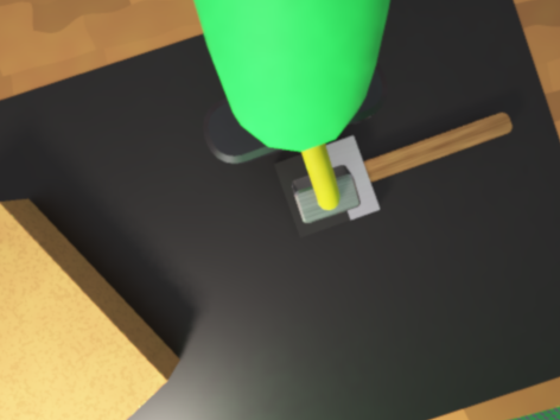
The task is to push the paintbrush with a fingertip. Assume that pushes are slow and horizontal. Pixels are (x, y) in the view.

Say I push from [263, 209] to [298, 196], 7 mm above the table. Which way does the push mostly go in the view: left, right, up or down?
right

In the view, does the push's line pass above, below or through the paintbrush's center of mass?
Through it

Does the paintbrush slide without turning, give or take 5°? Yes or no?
Yes
